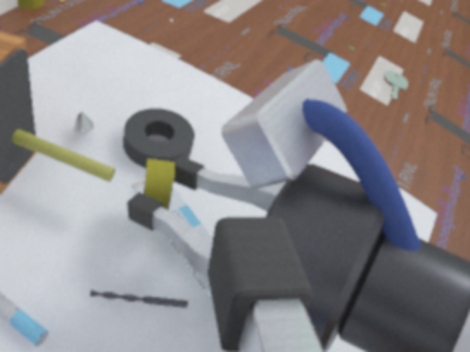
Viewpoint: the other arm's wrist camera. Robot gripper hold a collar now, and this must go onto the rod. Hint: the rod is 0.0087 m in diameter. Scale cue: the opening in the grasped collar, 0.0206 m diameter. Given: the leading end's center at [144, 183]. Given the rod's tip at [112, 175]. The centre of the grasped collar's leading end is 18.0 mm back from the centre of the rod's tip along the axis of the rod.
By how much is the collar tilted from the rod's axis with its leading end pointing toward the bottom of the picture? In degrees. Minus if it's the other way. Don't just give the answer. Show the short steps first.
Leading end at [144, 183]
10 mm back along its center line: [162, 186]
If it were straight, that would be at [160, 190]
The difference has a component of 4.7 px toward the top of the picture
At about 1.79 px/mm, that's 4.7 / 1.79 = 2.6 mm
Its back end leans asin(2.6 / 10) = 15° that way, so its leading end points toward the bottom of the picture
Final answer: 15

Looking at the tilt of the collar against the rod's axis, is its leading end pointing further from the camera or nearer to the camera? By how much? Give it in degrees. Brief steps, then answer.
If it were straight, the collar would be seen about 78° from end-on
It's seen about 90° from end-on
Its back end leans 90 - 78 = 12° further from the camera, so its leading end points nearer to the camera
Final answer: nearer, 12 degrees

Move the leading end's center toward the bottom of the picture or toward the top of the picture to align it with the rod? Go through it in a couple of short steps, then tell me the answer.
Leading end at [144, 183], rod at [112, 175]
Gap along the axis ≈ 18.0 mm
Pushed straight on, it lands at [115, 172]
Its miss has a component of 4.5 px toward the top of the picture
Scale that way ≈ 1.77 px/mm
Offset = 4.5 / 1.77 = 2.5 mm
Final answer: down
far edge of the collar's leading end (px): [144, 185]
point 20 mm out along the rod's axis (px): [144, 188]
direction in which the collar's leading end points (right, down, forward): [-0.99, -0.13, 0.03]
